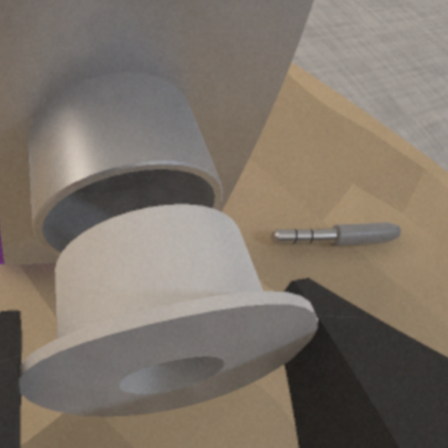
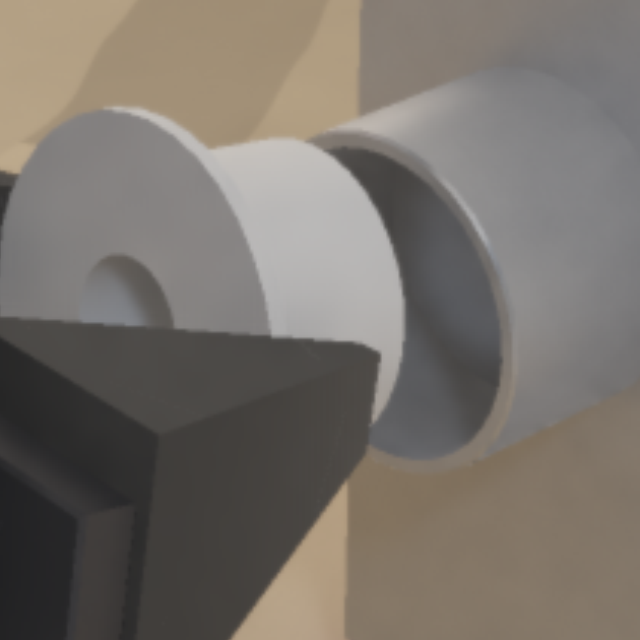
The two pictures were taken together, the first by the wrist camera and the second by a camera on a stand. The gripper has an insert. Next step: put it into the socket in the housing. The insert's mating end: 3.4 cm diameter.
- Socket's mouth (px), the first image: (130, 221)
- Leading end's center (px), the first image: (150, 265)
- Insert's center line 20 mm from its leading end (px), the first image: (169, 363)
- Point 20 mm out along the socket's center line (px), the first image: (148, 309)
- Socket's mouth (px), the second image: (379, 305)
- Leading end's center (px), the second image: (293, 296)
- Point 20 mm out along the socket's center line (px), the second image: (244, 364)
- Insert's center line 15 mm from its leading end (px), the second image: (184, 319)
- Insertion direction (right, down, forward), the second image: [0.81, -0.34, 0.47]
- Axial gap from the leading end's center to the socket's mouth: 13 mm
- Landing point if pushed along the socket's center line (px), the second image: (383, 258)
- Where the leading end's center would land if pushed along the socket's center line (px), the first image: (136, 206)

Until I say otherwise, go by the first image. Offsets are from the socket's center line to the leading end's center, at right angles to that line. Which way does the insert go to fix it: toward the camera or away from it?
Away from the camera, 6 mm.

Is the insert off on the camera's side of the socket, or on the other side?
the camera's side

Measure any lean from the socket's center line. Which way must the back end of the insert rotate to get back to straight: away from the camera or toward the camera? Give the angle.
Away from the camera, 9°

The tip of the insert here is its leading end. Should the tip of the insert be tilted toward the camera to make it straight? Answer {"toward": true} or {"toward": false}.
{"toward": true}

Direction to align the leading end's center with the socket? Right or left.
Left

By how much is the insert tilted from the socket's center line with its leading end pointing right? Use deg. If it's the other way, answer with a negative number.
1

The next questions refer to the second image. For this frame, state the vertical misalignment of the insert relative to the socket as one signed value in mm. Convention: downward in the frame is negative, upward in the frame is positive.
+5 mm

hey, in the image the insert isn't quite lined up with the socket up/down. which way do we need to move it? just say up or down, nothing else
down
